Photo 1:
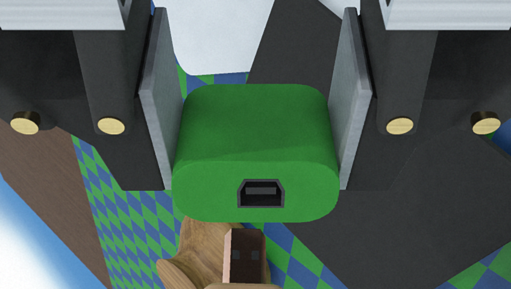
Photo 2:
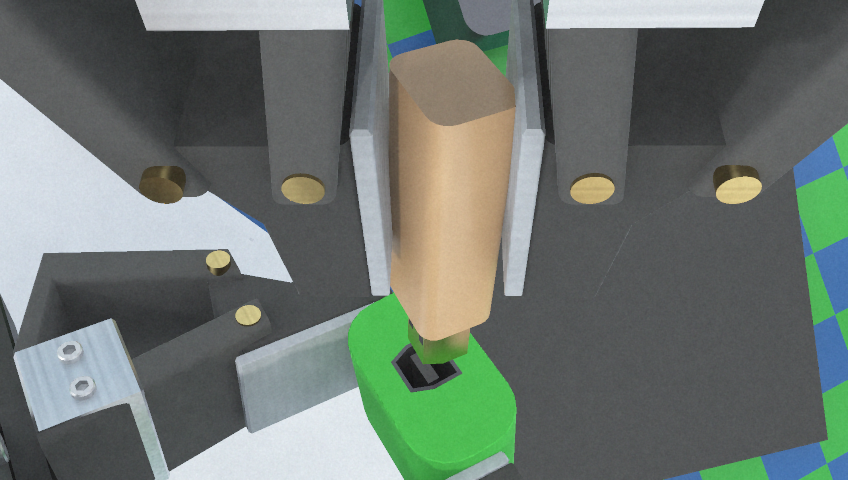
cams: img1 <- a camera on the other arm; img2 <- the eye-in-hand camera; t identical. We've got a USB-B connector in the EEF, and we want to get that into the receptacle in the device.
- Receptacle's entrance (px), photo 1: [260, 193]
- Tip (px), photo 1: [245, 236]
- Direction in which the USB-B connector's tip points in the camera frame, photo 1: [0.00, -0.77, 0.63]
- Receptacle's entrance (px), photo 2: [424, 364]
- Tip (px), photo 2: [435, 343]
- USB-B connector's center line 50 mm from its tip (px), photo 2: [452, 97]
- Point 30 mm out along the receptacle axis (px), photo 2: [411, 258]
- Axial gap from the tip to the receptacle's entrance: 10.1 mm
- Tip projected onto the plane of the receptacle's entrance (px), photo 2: [438, 375]
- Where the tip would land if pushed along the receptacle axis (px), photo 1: [245, 196]
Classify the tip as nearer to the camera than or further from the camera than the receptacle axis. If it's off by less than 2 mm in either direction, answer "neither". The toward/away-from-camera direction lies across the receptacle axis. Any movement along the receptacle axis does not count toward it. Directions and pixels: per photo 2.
Nearer
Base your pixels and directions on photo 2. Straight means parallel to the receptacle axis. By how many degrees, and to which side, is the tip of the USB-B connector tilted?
5.5° to the left
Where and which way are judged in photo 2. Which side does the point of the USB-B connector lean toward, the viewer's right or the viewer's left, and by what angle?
The viewer's left, 5.5°
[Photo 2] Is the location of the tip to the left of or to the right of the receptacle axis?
Right
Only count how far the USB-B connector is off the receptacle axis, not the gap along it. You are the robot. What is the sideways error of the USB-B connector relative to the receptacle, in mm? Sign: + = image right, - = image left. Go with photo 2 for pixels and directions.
+2.3 mm
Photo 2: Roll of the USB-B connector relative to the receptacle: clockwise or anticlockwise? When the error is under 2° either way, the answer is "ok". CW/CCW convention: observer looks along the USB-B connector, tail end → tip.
Clockwise
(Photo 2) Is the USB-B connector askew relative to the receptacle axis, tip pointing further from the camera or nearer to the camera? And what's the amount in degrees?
Nearer, 2.3°
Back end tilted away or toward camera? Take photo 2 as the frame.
away
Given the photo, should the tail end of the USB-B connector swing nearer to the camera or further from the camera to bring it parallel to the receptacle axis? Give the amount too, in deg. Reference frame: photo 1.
Nearer, 5.9°
